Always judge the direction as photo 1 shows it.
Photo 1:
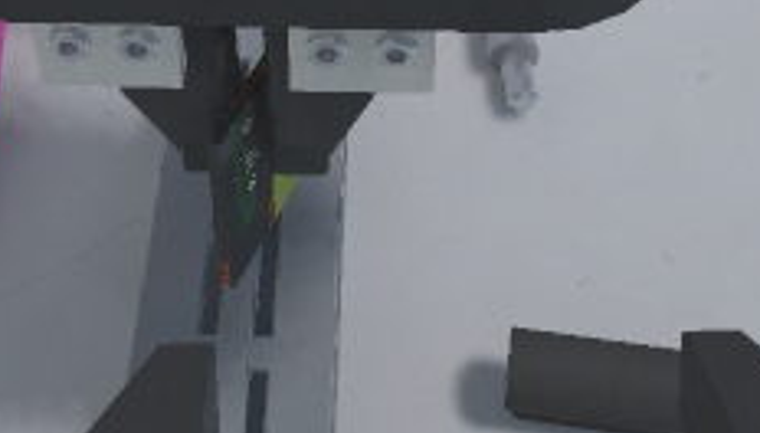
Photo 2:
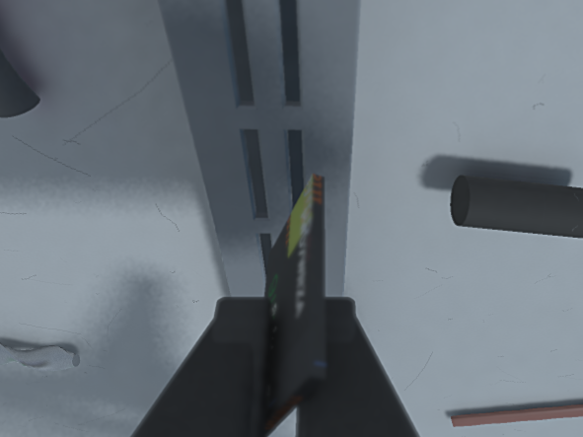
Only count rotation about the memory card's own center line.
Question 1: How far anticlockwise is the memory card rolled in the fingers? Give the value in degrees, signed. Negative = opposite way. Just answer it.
-22

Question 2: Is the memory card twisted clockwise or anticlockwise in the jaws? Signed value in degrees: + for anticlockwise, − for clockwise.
-22
